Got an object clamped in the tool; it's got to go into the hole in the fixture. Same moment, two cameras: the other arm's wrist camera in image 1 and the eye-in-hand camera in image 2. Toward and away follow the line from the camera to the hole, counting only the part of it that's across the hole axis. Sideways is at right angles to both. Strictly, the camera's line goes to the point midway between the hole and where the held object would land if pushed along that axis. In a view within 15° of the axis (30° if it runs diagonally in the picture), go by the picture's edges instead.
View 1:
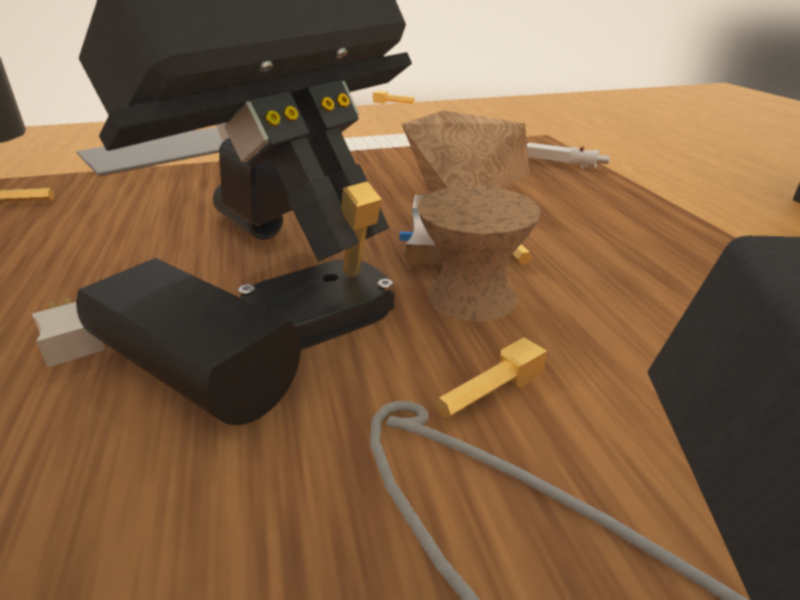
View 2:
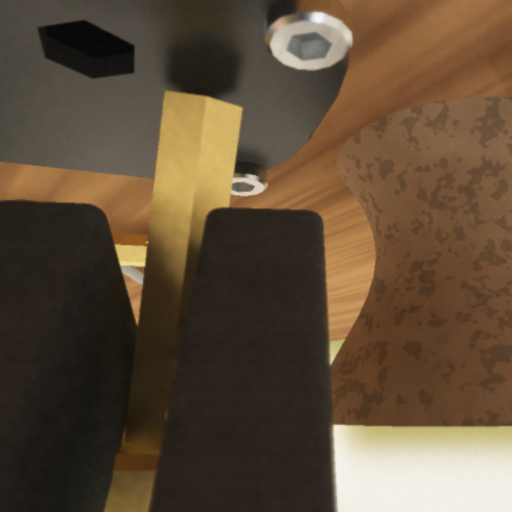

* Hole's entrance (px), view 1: (330,277)
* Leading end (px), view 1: (351,270)
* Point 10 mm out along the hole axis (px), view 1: (328,256)
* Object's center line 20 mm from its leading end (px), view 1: (355,238)
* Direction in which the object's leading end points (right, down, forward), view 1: [-0.16, 0.60, 0.78]
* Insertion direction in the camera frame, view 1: [0.00, 0.85, 0.53]
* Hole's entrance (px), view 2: (89,51)
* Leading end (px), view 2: (202,102)
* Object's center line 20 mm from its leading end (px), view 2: (174,328)
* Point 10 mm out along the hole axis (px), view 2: (78,173)
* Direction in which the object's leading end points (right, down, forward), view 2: [0.17, -0.98, -0.15]
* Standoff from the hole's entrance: 1.5 mm
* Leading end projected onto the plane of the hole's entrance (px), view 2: (203,85)
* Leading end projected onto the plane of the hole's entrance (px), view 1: (351,273)

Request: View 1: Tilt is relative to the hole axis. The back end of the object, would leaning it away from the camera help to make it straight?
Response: Yes

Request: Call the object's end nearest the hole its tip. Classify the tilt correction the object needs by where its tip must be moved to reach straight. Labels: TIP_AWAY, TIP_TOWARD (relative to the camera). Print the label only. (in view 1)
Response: TIP_TOWARD

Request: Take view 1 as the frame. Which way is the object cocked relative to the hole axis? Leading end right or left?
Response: Left

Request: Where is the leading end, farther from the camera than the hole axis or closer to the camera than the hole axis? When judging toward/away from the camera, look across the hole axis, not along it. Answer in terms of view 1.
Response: Farther

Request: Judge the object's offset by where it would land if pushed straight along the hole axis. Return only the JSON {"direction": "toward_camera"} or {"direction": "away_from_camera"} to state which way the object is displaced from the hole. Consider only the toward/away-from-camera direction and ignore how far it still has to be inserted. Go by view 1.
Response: {"direction": "away_from_camera"}
